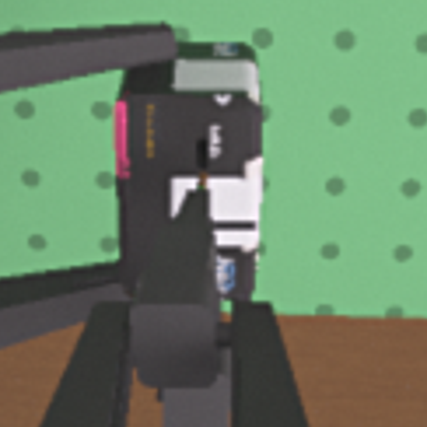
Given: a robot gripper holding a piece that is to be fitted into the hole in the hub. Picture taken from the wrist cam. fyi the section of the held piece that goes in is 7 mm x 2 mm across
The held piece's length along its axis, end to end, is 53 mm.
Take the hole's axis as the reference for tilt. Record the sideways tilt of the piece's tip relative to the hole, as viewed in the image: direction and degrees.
Right, 4°
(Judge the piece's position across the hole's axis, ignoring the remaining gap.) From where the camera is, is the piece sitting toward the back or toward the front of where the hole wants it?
back
